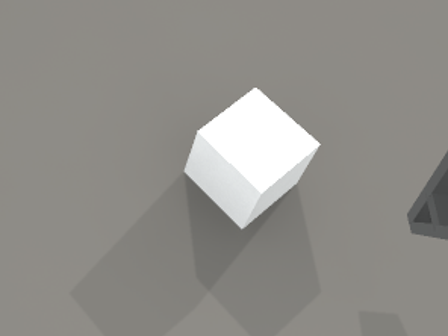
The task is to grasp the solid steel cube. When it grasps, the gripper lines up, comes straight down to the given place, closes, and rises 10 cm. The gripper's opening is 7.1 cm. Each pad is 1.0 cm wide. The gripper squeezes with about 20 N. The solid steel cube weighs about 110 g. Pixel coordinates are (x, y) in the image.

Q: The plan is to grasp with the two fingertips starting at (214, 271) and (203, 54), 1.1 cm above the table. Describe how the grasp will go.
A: It slips out as the fingers close.
